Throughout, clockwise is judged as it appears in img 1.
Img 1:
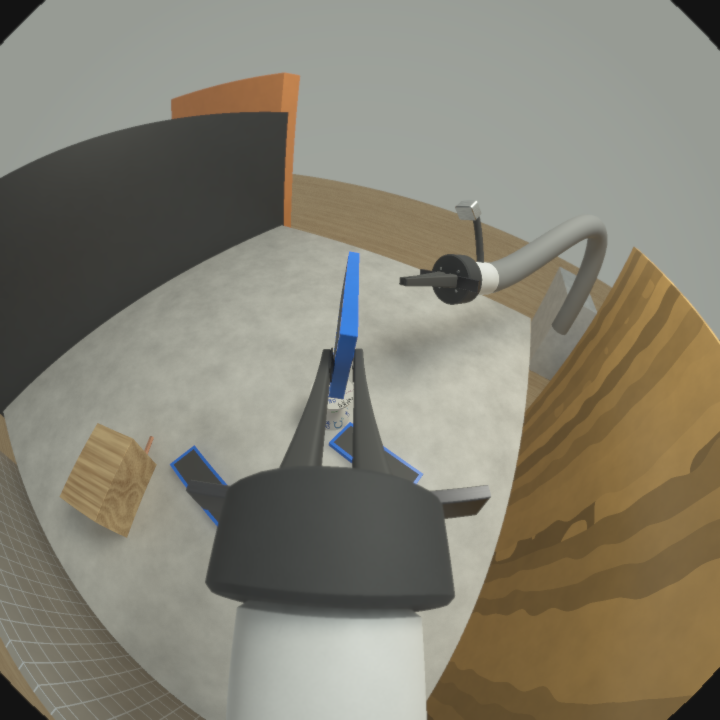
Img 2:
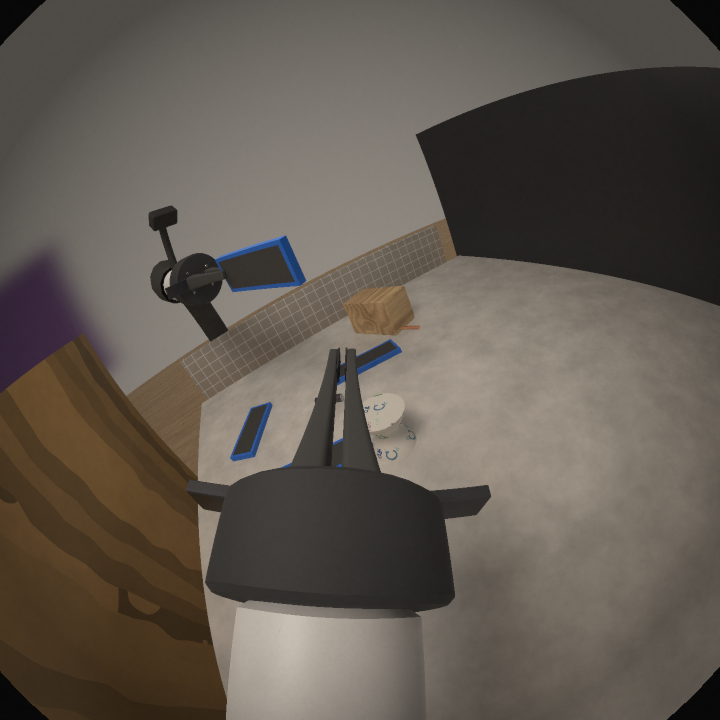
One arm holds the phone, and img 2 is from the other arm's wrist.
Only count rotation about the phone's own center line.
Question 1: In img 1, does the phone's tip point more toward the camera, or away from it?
away
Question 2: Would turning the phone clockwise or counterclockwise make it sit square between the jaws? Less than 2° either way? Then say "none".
counterclockwise
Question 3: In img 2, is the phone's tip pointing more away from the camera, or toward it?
toward
